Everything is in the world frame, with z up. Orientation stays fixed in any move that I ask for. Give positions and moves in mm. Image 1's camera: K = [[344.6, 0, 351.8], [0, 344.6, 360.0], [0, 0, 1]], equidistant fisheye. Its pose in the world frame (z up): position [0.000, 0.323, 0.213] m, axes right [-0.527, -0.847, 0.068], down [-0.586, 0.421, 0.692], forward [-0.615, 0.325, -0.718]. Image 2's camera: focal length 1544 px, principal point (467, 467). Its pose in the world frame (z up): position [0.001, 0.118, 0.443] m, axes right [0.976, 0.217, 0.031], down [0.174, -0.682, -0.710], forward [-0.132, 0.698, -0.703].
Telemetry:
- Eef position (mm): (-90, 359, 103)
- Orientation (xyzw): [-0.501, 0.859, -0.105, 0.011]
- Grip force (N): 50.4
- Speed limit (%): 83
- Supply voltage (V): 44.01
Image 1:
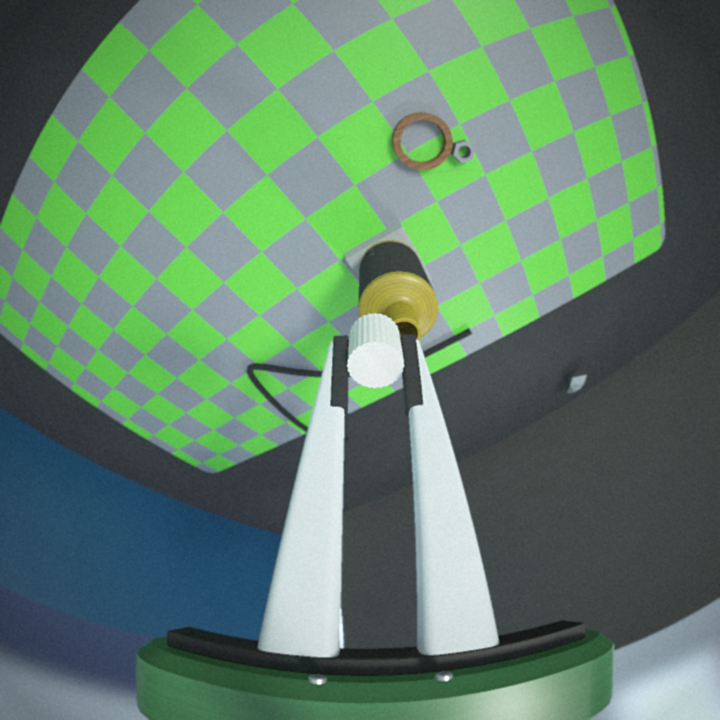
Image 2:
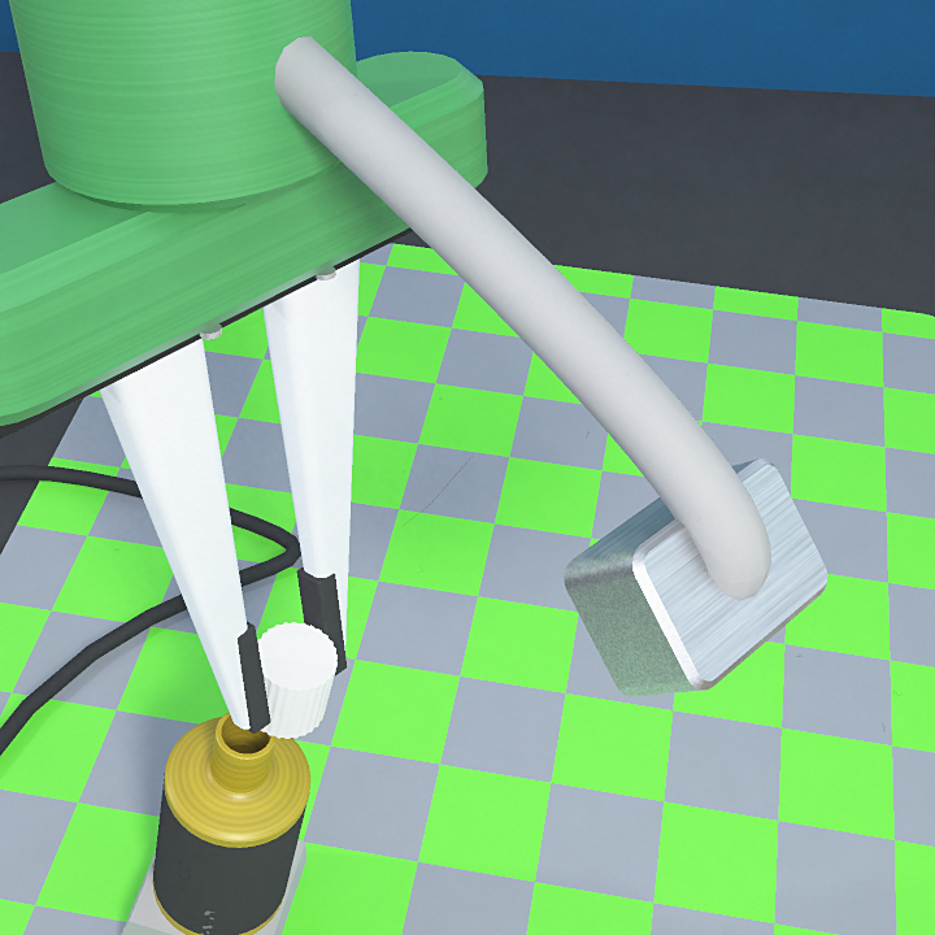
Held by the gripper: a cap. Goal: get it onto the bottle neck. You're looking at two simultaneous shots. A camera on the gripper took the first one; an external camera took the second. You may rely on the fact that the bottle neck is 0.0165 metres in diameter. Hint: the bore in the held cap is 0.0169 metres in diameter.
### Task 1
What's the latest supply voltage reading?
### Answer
44.01 V
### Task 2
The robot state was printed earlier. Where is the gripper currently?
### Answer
(-90, 359, 103)
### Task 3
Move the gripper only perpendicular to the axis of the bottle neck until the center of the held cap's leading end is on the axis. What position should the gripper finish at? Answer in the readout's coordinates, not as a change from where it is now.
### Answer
(-97, 348, 104)
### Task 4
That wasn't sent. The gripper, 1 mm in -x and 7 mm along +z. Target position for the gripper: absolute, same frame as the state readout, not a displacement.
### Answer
(-91, 359, 110)
